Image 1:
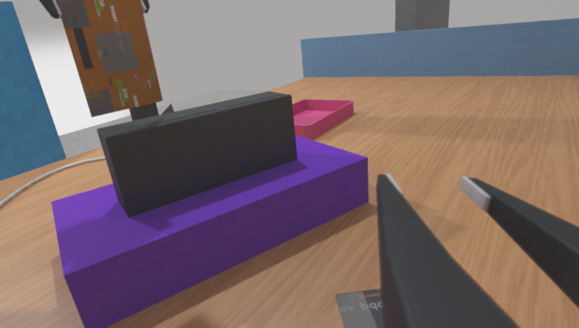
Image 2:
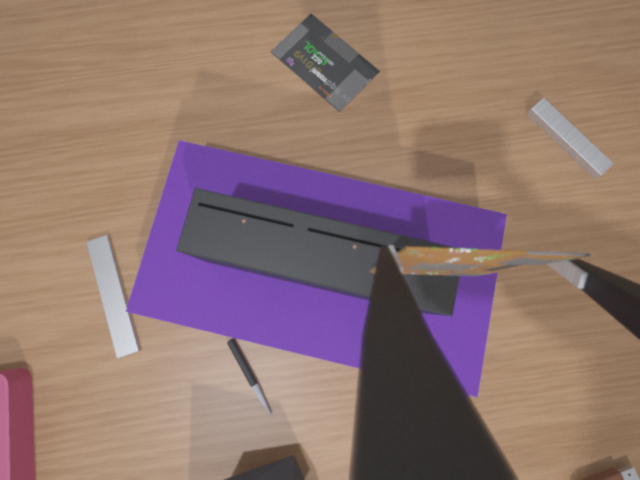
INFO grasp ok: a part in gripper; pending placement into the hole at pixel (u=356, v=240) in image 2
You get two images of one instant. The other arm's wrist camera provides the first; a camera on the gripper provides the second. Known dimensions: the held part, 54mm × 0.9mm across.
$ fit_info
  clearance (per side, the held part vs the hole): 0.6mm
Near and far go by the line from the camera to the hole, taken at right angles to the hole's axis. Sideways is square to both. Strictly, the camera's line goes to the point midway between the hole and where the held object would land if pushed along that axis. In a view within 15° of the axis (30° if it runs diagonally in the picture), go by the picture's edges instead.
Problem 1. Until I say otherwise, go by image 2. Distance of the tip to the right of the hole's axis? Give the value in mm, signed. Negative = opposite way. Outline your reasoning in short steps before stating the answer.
Tip at (421, 273), hole at (356, 240)
Gap along the axis ≈ 12.4 mm
Pushed straight in, it lands at (415, 275)
Its miss has a component of 58.9 px right
Scale that way ≈ 1.82 px/mm
Offset = 58.9 / 1.82 = 32.4 mm
So: 32.4
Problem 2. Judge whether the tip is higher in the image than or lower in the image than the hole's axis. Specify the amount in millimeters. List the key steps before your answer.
Tip at (421, 273), hole at (356, 240)
Gap along the axis ≈ 12.4 mm
Pushed straight in, it lands at (415, 275)
Its miss has a component of 35.1 px toward the bottom of the picture
Scale that way ≈ 1.81 px/mm
Offset = 35.1 / 1.81 = 19.4 mm
So: Lower, 19.4 mm
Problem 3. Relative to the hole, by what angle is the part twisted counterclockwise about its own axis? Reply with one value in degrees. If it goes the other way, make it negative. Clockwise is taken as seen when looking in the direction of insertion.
11
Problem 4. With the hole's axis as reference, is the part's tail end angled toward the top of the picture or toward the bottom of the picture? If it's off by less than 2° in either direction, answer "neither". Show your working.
Tip at (421, 273)
50 mm back along its center line: (455, 263)
If it were straight, that would be at (455, 263)
The difference has a component of 0.0 px toward the top of the picture
At about 2.59 px/mm, that's 0.0 / 2.59 = 0.0 mm
Its tail end leans asin(0.0 / 50) = 0° that way
So: neither
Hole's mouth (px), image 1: (184, 116)
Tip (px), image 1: (129, 108)
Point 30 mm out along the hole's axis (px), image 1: (176, 77)
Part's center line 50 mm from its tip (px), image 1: (110, 37)
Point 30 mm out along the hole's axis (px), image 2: (361, 230)
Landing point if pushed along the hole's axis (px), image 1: (133, 124)
